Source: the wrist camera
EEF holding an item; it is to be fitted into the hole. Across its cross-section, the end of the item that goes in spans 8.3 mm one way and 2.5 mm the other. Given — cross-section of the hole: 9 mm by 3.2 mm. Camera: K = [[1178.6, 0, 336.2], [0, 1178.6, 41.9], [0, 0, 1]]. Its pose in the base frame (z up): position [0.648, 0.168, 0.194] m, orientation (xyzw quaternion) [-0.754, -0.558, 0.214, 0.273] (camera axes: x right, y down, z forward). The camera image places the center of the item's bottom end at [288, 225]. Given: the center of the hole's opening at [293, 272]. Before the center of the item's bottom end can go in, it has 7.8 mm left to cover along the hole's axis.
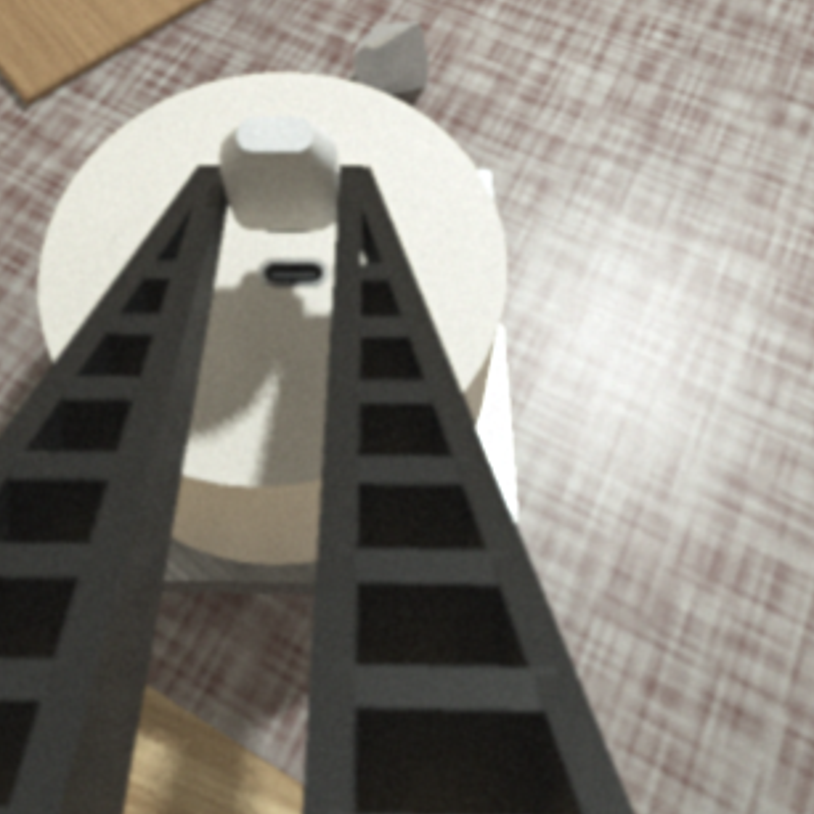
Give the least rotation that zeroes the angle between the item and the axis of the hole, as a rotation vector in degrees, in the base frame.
[-3, -10, 0]

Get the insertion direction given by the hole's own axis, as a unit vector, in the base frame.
[0.00, 0.00, -1.00]

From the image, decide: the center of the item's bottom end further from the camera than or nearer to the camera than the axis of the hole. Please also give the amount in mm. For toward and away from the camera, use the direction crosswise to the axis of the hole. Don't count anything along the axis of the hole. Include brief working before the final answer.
Tip at [288, 225], hole at [293, 272]
Gap along the axis ≈ 7.8 mm
Pushed straight in, it lands at [290, 252]
Its miss has a component of 19.5 px further from the camera
Scale that way ≈ 5.86 px/mm
Offset = 19.5 / 5.86 = 3.3 mm
Answer: further, 3.3 mm

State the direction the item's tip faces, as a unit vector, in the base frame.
[-0.17, 0.05, -0.98]

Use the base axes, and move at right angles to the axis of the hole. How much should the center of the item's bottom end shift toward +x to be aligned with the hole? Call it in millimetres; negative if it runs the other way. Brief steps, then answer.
Move to the right ≈ 0.1 mm, along [0.18, 0.98, 0.00]
Move further from the camera ≈ -3.3 mm, along [-0.98, 0.18, 0.00]
x: 0.1 × 0.18 + -3.3 × -0.98 = 3.3 mm
Answer: +3.3

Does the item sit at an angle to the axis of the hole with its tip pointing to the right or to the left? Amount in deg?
right, 1°

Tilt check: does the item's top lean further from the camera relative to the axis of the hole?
no

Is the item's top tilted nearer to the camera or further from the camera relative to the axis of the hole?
nearer
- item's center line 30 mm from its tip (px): [275, 134]
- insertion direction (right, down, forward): [0.02, 0.65, 0.76]
